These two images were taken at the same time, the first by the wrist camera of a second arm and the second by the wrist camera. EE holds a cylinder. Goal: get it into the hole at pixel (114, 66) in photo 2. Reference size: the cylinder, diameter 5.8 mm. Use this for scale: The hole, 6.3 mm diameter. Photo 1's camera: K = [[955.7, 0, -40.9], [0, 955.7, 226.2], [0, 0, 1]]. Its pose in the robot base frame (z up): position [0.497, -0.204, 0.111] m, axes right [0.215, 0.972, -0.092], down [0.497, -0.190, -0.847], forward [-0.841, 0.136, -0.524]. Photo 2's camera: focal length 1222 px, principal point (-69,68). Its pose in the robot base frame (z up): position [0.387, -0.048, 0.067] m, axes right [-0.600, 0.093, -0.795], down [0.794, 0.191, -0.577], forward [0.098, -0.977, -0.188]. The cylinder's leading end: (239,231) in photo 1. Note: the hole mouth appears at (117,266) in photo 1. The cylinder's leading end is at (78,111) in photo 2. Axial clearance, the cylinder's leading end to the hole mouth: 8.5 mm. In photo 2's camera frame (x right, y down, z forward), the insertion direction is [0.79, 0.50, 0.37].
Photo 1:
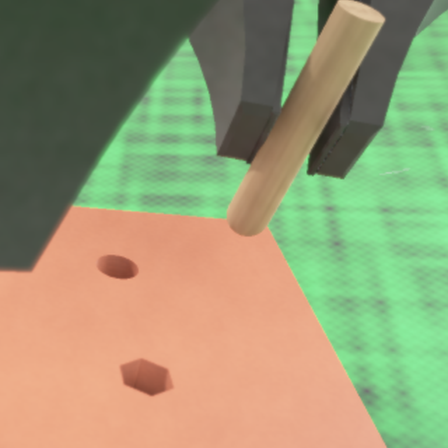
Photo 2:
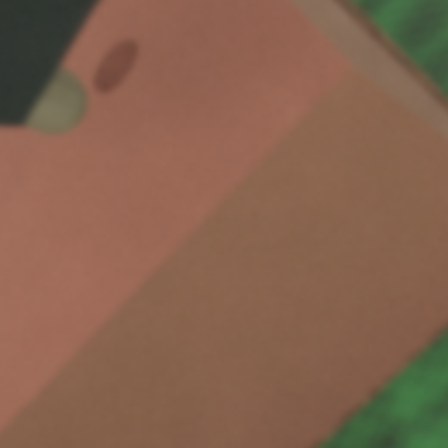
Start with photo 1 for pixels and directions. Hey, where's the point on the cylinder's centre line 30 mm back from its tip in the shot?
(343,43)

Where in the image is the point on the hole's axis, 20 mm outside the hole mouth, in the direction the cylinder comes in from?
(145,144)

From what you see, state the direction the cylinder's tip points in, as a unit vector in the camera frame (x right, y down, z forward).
[-0.26, 0.77, 0.58]

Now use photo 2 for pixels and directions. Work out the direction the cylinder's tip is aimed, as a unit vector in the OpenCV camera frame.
[0.81, 0.35, 0.47]

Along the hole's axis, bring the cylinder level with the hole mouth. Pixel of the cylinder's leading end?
(150,158)

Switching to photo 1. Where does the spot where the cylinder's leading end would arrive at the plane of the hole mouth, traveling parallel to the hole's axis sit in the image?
(224,280)

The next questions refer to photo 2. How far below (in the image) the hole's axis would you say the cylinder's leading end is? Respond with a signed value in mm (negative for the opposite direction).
5.3

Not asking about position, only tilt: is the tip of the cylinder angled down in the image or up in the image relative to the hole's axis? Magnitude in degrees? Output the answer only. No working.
up, 7°

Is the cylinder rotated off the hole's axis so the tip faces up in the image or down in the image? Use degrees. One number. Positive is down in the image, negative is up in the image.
-7

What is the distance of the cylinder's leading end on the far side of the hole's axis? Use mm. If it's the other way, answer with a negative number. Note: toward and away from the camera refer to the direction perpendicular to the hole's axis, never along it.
-14.8

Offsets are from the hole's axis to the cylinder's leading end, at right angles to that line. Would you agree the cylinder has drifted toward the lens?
Yes

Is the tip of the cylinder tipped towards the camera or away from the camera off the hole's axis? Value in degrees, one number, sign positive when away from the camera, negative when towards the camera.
7

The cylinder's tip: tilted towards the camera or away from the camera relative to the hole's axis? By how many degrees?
away, 7°
